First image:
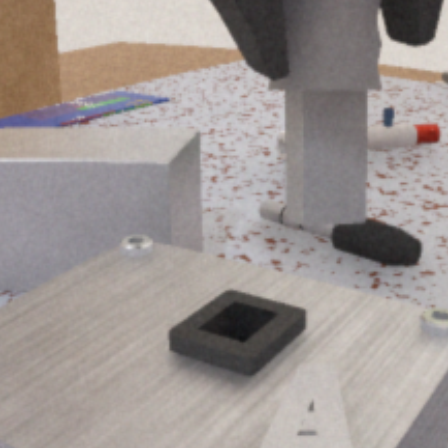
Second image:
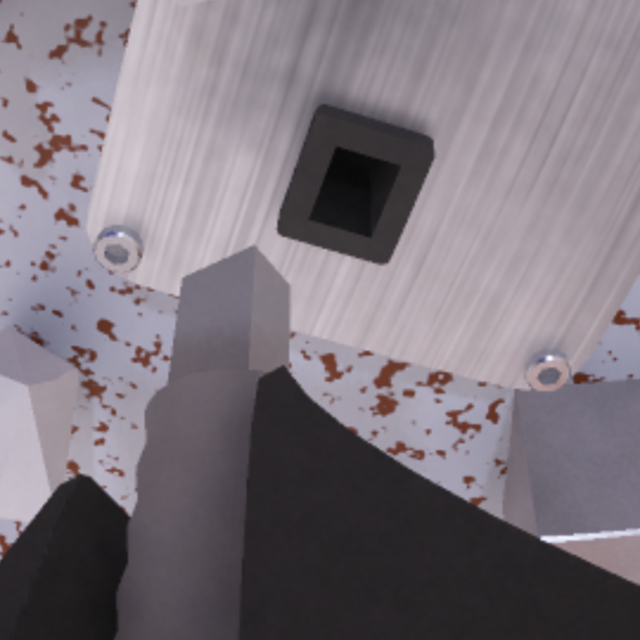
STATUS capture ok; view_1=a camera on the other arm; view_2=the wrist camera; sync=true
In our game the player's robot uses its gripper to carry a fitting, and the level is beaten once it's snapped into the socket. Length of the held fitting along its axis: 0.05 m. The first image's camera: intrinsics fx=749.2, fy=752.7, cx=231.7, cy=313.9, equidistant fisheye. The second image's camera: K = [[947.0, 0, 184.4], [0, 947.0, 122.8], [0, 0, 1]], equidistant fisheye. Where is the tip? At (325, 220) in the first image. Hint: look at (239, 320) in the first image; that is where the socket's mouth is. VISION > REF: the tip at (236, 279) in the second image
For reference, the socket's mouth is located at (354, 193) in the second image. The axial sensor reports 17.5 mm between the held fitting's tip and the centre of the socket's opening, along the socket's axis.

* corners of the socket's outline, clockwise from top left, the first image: (196, 328), (235, 301), (279, 313), (243, 342)
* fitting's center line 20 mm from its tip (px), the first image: (325, 84)
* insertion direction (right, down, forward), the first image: [0.01, 0.89, 0.46]
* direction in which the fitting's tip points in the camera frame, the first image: [0.02, 0.95, 0.30]
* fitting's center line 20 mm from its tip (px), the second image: (225, 422)
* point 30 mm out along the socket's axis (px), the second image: (351, 343)
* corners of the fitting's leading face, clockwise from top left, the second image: (184, 276), (254, 244), (288, 282), (219, 312)
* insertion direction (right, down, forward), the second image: [0.16, -0.43, 0.89]
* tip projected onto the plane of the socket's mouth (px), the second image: (252, 200)
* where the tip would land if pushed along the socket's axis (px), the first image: (321, 325)
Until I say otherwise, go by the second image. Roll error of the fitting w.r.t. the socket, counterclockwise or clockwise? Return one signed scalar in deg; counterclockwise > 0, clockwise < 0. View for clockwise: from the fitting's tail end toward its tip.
-41
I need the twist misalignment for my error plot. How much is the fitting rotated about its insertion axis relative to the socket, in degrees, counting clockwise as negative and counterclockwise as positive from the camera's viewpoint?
-41°
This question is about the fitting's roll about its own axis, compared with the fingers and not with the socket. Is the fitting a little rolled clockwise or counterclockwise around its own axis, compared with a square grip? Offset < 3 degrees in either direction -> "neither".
neither
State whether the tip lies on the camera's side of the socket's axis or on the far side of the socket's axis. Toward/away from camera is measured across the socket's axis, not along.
far side
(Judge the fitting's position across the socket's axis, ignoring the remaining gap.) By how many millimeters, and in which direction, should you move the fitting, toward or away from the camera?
2.6 mm toward the camera
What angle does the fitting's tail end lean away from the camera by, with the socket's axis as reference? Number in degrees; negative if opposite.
+9
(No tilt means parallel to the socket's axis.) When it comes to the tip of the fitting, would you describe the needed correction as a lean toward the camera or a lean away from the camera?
Away
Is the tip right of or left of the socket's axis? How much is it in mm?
12.8 mm left
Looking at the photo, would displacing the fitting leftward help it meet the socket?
No
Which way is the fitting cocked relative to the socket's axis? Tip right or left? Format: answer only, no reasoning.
left
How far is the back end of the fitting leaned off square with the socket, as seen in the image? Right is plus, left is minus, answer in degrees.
4°
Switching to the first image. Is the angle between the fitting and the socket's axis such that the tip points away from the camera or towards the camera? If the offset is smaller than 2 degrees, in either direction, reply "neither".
towards
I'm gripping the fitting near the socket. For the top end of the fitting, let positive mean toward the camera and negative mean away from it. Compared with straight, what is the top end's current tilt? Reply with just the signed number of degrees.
-10
